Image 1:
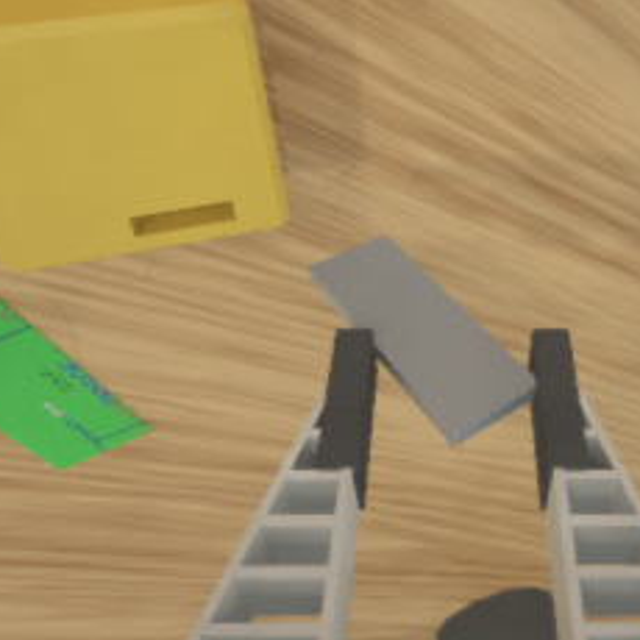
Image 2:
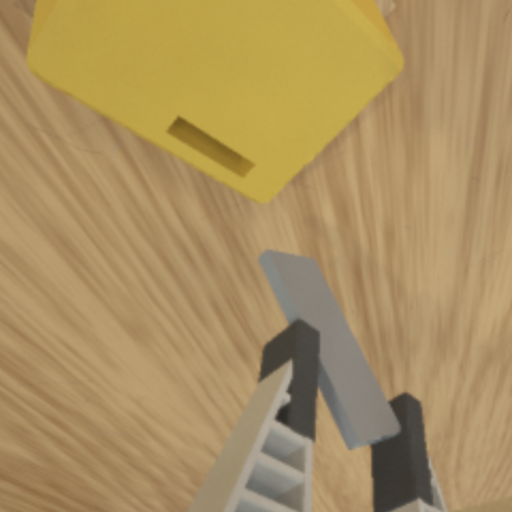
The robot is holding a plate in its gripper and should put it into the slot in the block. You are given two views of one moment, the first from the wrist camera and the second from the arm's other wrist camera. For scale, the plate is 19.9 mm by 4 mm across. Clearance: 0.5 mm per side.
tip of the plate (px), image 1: (348, 256)
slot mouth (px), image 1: (183, 218)
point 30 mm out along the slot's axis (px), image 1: (189, 315)
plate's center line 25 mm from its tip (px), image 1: (407, 319)
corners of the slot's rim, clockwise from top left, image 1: (127, 218), (231, 200), (236, 219), (135, 237)
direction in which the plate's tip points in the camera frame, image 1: [-0.58, -0.56, 0.59]
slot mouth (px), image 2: (213, 149)
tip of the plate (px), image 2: (287, 257)
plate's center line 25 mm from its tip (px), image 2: (325, 334)
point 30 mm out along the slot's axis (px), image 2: (226, 244)
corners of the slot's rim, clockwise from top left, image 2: (178, 115), (256, 164), (243, 178), (165, 132)
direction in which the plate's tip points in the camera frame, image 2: [-0.43, -0.85, 0.29]
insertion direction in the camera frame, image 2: [-0.22, -0.82, 0.53]
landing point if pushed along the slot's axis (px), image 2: (283, 240)
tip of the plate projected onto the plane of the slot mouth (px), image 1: (342, 238)
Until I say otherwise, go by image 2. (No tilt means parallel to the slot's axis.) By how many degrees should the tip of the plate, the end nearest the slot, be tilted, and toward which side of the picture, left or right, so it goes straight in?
13° to the right
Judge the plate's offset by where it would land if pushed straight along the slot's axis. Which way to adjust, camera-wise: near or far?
Near.
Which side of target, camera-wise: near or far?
Far.
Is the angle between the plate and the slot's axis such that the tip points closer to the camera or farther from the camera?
closer
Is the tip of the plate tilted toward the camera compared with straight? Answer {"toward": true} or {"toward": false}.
{"toward": true}
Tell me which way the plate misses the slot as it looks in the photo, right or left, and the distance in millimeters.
Right, 13 millimeters
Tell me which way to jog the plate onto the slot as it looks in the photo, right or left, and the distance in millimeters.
Left, 13 millimeters
